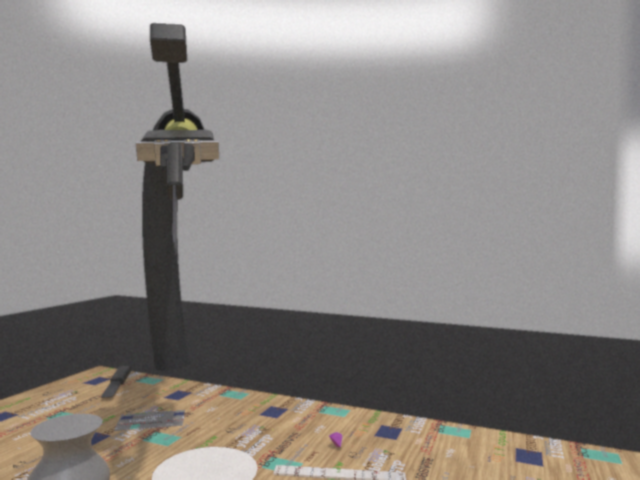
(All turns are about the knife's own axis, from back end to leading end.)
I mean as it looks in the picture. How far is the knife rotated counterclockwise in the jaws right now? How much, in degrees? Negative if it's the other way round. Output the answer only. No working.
0
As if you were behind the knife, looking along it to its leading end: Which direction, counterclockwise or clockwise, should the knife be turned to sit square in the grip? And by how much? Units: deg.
0°
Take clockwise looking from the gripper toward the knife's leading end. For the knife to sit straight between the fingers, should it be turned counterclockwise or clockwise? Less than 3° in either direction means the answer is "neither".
neither
